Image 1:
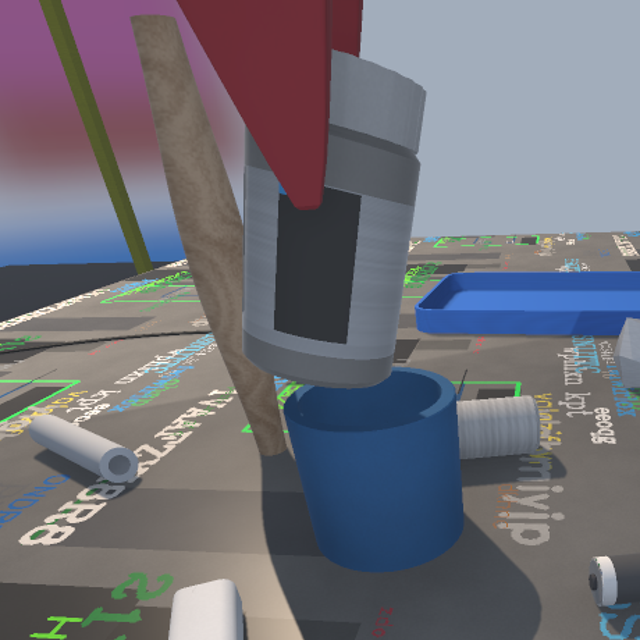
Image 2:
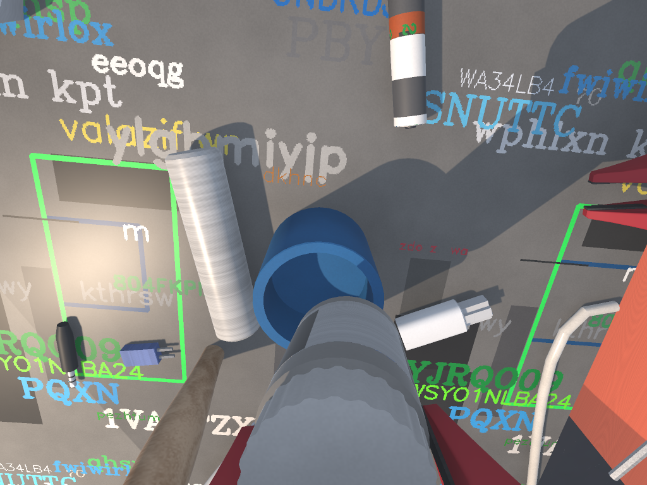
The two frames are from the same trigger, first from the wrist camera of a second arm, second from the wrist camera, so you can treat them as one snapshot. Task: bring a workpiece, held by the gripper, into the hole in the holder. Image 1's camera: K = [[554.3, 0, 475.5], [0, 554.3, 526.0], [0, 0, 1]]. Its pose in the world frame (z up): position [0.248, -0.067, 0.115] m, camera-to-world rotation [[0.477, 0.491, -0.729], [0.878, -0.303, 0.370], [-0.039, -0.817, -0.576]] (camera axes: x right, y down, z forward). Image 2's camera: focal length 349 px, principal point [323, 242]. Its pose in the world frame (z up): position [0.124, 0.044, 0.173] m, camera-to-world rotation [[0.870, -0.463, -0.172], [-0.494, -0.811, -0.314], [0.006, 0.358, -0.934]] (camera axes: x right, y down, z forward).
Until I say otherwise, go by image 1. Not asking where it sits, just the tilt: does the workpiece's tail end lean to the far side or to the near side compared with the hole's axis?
far side
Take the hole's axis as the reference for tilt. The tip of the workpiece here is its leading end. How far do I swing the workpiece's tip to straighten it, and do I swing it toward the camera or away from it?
2°, away from the camera
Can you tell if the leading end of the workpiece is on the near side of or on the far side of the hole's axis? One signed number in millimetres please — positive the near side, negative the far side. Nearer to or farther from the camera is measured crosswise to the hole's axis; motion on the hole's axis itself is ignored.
7.7
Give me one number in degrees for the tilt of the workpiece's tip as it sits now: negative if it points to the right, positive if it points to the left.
+16°
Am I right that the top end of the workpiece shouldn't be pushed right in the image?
Yes
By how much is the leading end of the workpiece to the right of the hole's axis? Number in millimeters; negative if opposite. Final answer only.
-13.3
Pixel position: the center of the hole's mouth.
[370, 395]
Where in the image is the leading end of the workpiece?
[319, 366]
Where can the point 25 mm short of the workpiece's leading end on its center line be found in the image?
[326, 271]
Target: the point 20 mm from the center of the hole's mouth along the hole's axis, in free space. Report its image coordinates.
[360, 330]
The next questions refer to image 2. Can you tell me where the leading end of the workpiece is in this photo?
[347, 346]
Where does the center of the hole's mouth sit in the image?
[318, 303]
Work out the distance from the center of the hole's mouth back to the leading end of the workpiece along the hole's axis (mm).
13.3
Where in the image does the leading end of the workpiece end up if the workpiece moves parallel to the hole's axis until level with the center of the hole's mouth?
[344, 325]
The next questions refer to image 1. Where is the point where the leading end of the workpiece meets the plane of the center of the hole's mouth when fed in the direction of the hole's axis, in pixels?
[328, 410]
